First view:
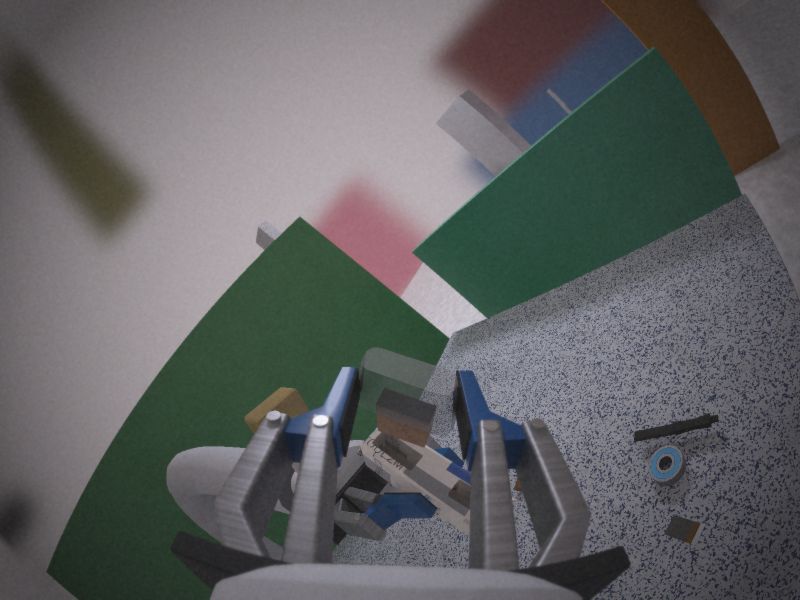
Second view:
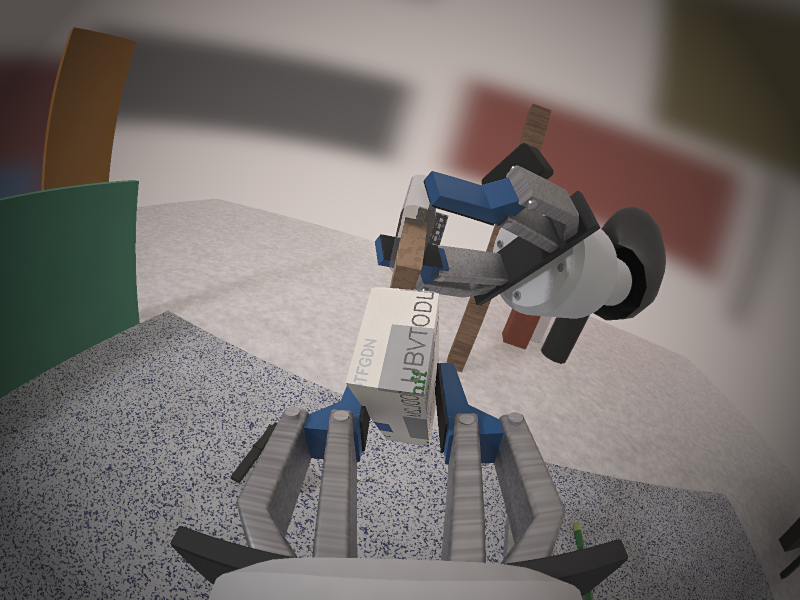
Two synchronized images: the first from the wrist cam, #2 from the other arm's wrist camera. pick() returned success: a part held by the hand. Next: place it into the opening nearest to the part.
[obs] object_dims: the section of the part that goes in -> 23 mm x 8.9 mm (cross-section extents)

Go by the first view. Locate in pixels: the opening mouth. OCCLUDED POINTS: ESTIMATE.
(397,449)

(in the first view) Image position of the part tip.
(404,431)

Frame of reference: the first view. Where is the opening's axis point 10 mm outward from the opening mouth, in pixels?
(396,441)

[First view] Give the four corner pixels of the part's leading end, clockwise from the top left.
(386,416), (429,432), (423,447), (379,431)

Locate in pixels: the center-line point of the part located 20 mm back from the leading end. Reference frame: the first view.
(405,410)

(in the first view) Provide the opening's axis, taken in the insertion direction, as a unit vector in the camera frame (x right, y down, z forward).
[0.01, 0.73, 0.69]

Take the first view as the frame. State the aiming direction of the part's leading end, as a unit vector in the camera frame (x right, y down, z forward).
[-0.01, 0.75, 0.67]

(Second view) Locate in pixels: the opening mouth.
(412,314)

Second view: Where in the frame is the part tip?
(403,286)

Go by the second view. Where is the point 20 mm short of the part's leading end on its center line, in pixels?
(409,247)

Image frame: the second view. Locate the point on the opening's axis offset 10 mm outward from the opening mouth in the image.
(417,291)

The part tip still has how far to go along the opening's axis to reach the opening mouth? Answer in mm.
11.9 mm

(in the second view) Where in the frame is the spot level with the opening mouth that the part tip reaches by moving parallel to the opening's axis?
(397,313)

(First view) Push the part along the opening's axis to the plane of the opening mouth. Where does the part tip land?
(404,441)

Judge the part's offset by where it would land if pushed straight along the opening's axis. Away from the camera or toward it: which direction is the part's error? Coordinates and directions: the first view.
Away from the camera.

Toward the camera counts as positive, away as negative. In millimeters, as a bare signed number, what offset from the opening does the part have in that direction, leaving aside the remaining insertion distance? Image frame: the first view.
-4.3

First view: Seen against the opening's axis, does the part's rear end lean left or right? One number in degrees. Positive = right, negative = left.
+1

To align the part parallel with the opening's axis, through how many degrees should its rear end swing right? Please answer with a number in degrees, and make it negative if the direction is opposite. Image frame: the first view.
-1

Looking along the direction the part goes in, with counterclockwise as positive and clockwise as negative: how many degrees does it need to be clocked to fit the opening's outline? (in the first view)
-15°

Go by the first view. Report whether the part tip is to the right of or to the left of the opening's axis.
Right

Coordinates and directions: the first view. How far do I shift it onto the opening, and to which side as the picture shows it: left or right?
3.4 mm to the left

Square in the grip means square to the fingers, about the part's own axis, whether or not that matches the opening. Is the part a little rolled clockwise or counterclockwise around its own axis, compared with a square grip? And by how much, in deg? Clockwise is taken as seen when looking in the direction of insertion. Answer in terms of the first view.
20 degrees clockwise

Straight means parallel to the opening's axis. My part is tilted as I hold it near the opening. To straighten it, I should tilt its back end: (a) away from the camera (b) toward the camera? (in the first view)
b

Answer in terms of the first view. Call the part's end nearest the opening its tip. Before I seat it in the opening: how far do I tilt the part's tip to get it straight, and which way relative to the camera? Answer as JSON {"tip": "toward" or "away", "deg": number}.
{"tip": "away", "deg": 2}

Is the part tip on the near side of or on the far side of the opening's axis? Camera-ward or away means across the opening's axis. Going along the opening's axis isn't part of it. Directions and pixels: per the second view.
Far side
